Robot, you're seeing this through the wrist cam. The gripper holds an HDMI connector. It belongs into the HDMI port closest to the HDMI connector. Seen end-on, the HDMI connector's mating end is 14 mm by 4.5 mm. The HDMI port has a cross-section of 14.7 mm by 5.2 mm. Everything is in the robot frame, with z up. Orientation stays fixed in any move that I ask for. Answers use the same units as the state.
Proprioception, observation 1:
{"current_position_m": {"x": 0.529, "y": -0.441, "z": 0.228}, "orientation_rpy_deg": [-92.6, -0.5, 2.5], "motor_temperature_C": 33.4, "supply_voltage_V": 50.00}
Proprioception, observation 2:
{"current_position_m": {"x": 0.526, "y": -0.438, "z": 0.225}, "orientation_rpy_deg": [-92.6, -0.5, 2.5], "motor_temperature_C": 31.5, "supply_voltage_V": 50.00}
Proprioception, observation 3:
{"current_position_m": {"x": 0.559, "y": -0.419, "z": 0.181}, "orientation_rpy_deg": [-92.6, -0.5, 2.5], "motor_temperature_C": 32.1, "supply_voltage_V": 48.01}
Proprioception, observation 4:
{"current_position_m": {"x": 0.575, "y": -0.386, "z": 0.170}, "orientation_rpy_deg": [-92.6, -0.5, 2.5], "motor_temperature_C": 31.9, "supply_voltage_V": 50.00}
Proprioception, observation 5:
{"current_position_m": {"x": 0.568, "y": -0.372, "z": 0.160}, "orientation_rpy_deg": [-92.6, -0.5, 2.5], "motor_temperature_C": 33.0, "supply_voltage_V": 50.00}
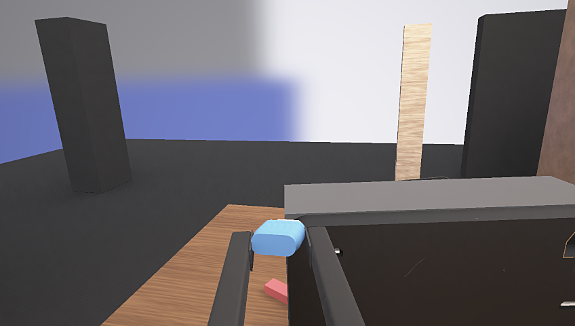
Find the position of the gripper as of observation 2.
{"x": 0.526, "y": -0.438, "z": 0.225}
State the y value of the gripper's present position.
-0.372 m
